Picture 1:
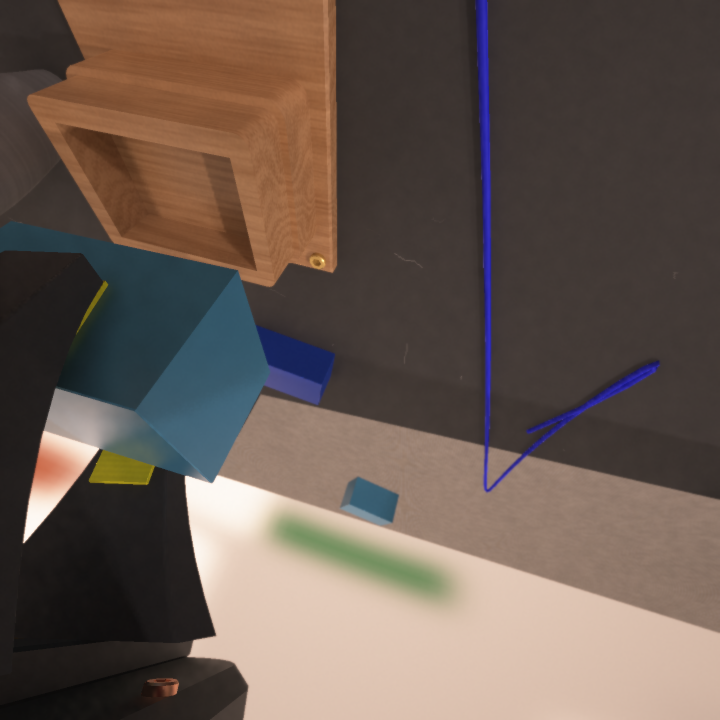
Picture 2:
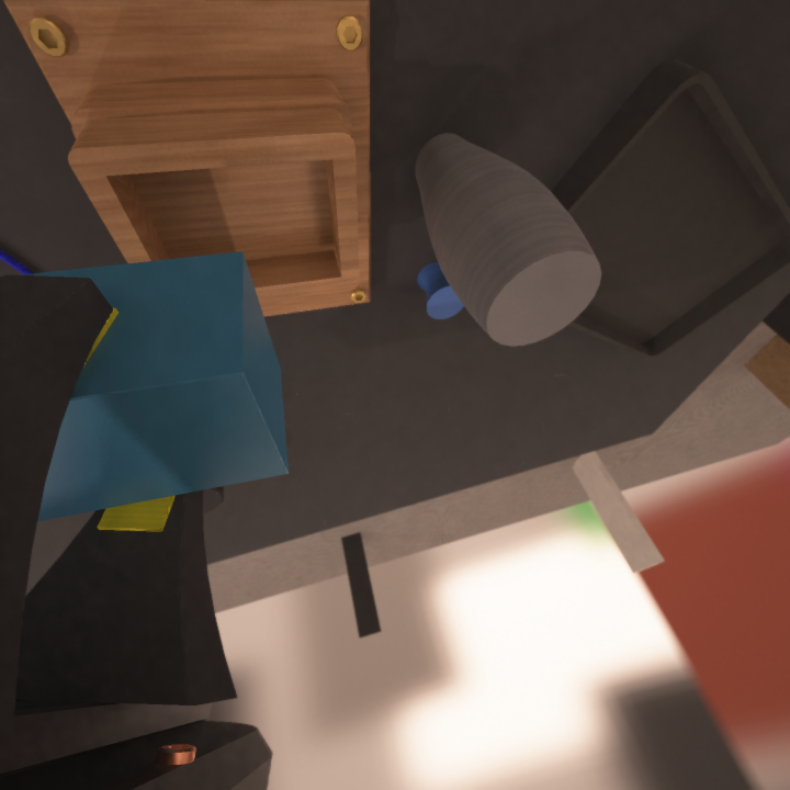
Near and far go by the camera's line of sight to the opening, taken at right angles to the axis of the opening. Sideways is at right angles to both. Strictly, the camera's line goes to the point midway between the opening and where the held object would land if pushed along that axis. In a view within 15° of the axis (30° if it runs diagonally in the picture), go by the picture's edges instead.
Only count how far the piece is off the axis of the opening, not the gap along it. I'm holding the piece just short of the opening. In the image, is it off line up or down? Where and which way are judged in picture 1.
down

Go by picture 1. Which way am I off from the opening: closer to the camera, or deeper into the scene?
Closer to the camera.

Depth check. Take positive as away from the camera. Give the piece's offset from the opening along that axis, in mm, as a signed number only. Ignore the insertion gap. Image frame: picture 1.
-15.0

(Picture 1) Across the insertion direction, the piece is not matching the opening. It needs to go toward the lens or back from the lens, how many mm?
Back from the lens, 15.0 mm.
